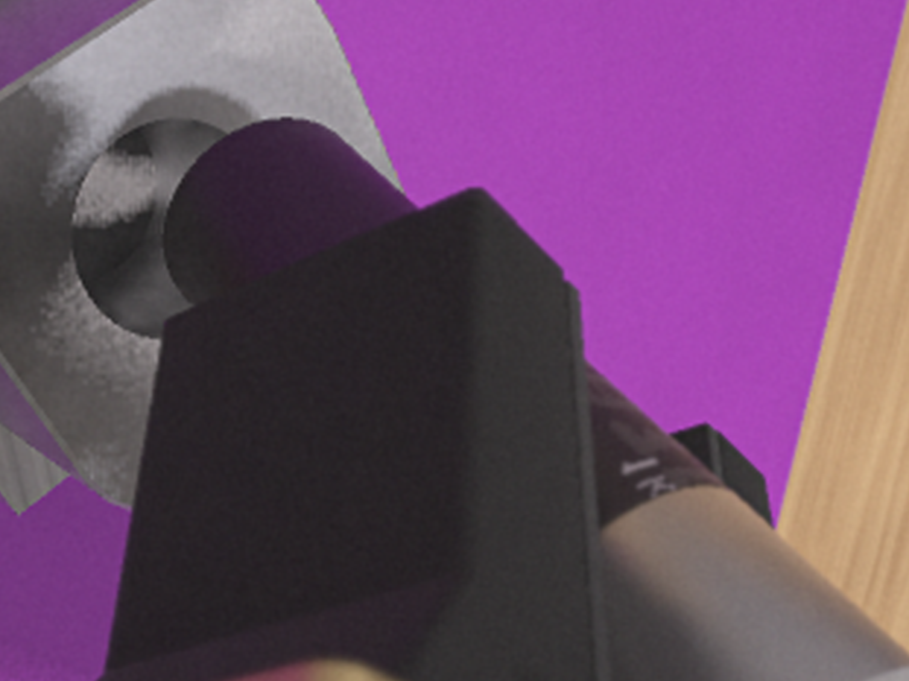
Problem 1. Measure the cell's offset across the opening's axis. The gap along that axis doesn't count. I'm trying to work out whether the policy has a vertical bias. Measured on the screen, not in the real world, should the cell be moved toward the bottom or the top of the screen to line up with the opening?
Bottom
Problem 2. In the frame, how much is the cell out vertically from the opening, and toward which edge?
3.4 mm, toward the top edge
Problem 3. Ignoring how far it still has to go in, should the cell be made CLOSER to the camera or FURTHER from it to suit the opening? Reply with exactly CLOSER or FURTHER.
CLOSER
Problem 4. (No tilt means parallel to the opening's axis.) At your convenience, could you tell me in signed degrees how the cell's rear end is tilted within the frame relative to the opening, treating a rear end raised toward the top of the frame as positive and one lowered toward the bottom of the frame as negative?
-17.5°
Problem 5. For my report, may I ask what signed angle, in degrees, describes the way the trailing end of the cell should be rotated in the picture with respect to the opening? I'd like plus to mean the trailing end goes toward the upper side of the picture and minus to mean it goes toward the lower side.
+17.5°
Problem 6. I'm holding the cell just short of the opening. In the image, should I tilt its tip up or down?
Down
